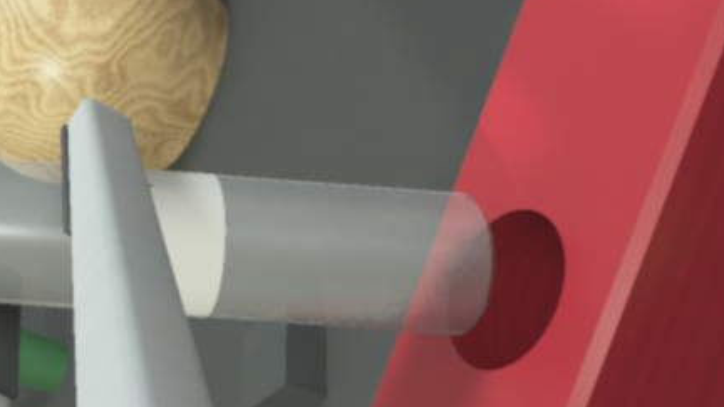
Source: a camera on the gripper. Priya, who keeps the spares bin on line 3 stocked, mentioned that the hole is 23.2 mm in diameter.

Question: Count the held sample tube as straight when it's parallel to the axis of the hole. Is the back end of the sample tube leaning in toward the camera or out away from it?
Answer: away
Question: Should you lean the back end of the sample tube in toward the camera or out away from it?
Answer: toward
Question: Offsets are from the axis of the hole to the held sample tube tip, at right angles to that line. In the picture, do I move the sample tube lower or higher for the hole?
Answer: Move it lower in the picture.
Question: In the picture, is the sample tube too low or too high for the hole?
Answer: It's too high in the picture.
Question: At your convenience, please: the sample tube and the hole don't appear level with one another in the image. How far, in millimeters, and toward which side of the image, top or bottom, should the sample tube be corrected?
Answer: Toward the bottom, 1.3 mm
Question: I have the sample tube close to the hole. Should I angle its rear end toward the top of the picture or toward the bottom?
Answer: Top
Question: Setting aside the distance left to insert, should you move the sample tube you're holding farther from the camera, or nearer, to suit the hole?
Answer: Nearer
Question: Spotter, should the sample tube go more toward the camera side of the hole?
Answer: Yes
